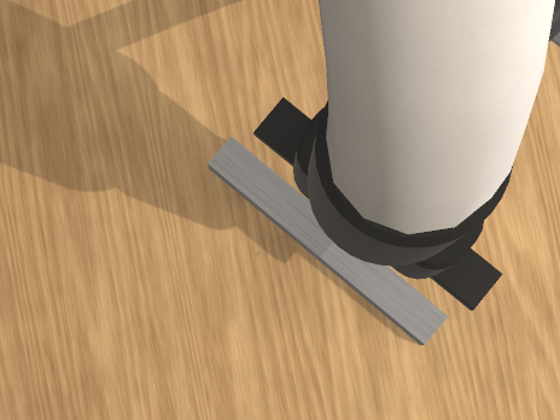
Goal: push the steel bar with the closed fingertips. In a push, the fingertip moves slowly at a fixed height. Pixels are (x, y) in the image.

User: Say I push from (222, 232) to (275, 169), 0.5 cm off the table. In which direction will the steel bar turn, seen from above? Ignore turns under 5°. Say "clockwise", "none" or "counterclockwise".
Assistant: clockwise
